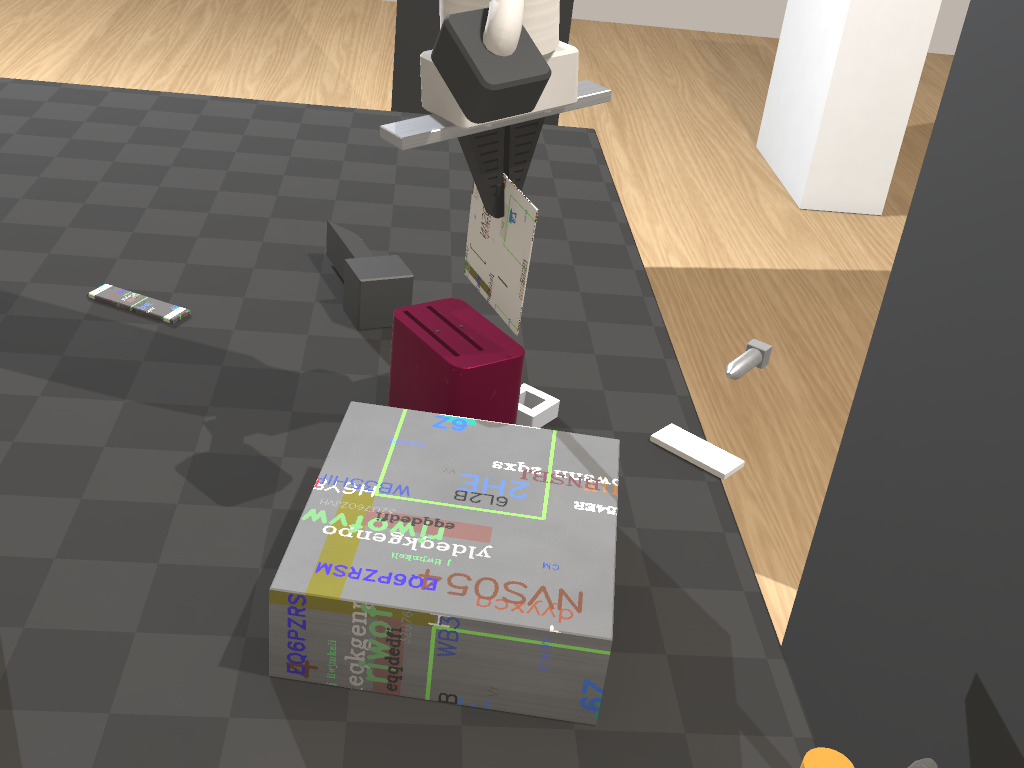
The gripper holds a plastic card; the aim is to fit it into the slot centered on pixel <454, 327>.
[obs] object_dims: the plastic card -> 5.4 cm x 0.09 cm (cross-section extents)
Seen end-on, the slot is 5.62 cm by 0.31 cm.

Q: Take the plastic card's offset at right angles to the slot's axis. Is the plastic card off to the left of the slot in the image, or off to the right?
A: It's off to the right.
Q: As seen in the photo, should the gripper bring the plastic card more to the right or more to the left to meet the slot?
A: It should bring it more to the left.
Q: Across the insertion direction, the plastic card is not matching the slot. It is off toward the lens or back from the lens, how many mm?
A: Toward the lens, 2.2 mm.
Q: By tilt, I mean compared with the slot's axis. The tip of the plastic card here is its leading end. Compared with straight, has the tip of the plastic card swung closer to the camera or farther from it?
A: farther
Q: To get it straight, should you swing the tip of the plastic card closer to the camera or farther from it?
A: closer
